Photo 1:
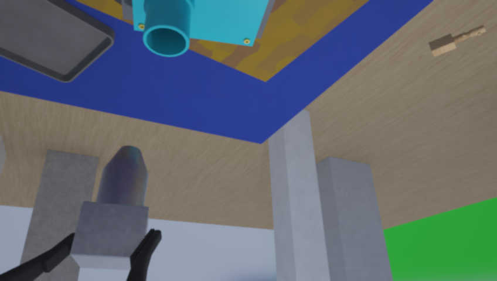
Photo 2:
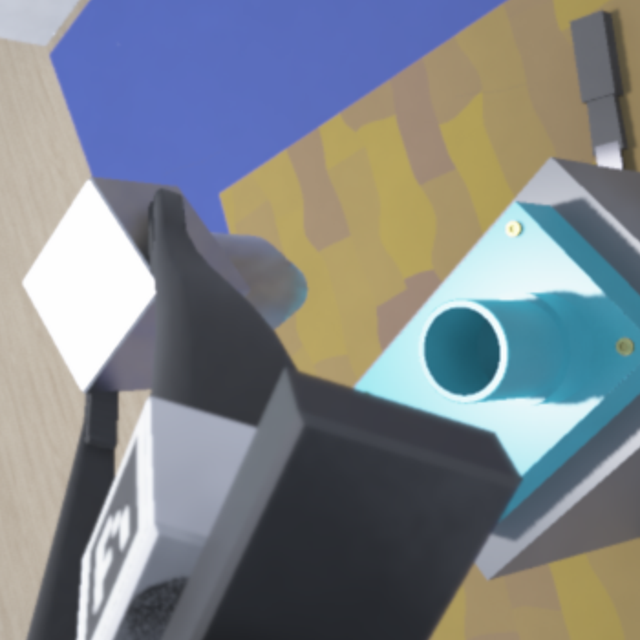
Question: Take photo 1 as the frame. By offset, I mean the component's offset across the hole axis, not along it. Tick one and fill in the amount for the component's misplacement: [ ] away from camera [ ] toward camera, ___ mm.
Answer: Away from camera, 9 mm
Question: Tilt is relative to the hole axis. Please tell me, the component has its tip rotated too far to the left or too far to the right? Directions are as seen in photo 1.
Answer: Too far to the right.
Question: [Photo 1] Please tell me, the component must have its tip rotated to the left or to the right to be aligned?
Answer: To the left.
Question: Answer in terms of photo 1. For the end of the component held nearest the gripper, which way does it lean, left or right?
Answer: left
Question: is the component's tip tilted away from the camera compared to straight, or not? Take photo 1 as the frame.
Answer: yes
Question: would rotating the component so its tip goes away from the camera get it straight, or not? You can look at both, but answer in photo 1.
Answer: no
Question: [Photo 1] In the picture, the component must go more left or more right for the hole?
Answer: More right
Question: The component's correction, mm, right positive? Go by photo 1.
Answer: 12 mm
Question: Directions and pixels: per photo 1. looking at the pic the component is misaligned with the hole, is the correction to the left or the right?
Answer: to the right
